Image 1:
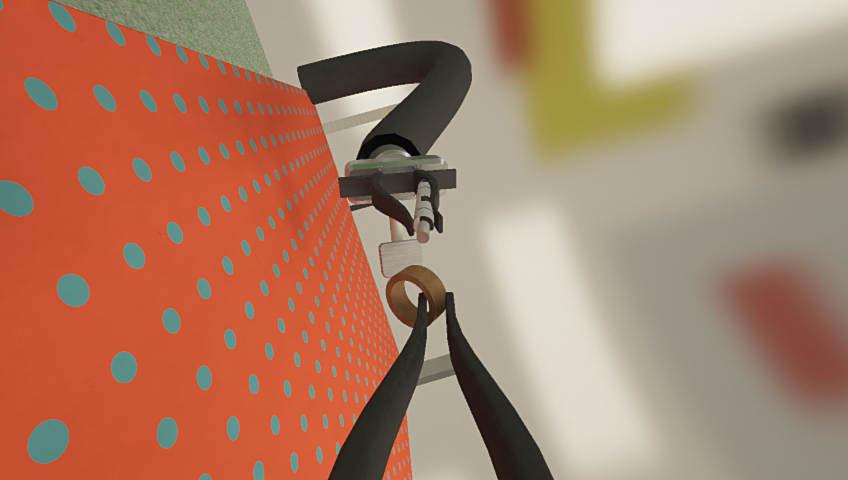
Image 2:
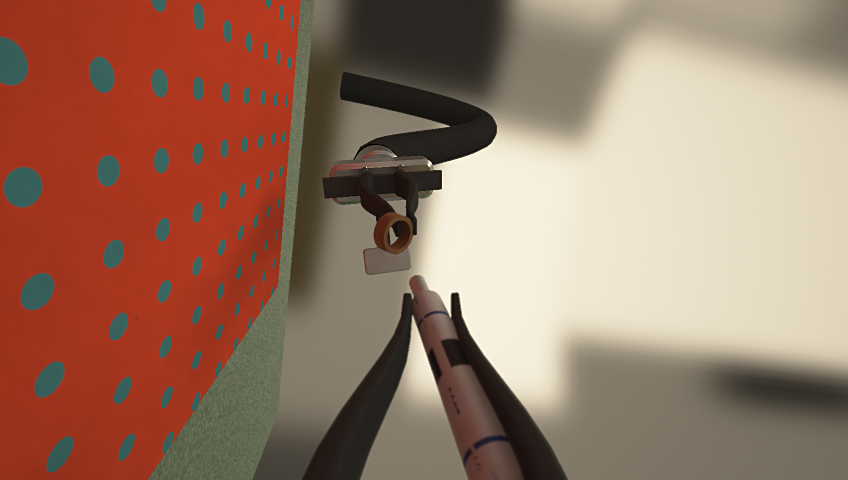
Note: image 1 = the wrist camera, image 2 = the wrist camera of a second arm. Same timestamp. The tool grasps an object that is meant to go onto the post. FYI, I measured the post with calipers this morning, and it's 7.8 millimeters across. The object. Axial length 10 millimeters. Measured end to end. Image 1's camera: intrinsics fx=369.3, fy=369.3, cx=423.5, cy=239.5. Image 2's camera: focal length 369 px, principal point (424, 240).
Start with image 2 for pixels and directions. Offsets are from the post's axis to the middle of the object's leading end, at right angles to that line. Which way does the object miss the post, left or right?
right
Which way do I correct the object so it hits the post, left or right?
left
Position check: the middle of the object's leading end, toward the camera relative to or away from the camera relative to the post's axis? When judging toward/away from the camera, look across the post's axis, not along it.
Away
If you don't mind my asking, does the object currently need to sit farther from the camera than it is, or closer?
closer
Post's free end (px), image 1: (422, 237)
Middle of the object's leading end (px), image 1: (422, 291)
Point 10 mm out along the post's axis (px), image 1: (422, 244)
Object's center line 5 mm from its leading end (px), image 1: (416, 296)
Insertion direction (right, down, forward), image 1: [0.02, -0.39, 0.92]
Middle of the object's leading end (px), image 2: (399, 235)
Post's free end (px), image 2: (417, 282)
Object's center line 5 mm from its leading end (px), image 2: (394, 233)
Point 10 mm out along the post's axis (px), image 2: (413, 272)
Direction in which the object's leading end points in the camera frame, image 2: [0.70, 0.25, -0.66]
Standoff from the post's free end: 63.5 mm
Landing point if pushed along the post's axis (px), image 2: (419, 283)
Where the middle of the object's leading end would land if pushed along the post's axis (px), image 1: (424, 236)
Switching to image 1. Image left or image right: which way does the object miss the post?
Image right
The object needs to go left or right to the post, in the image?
Left
